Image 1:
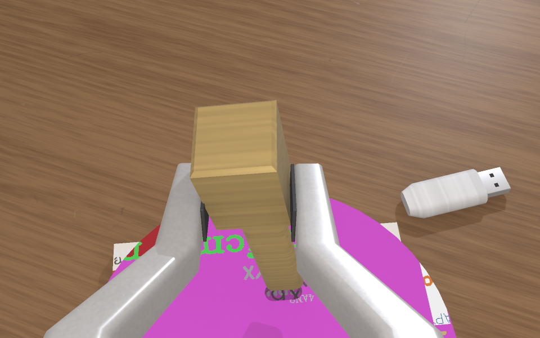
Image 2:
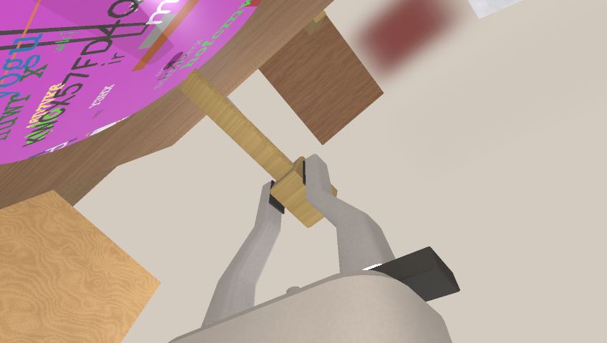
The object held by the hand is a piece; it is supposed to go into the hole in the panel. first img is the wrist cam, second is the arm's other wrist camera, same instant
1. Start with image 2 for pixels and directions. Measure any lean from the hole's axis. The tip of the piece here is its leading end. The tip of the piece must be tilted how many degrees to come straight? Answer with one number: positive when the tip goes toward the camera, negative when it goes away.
+5°

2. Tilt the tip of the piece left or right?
Right

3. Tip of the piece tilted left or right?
Left
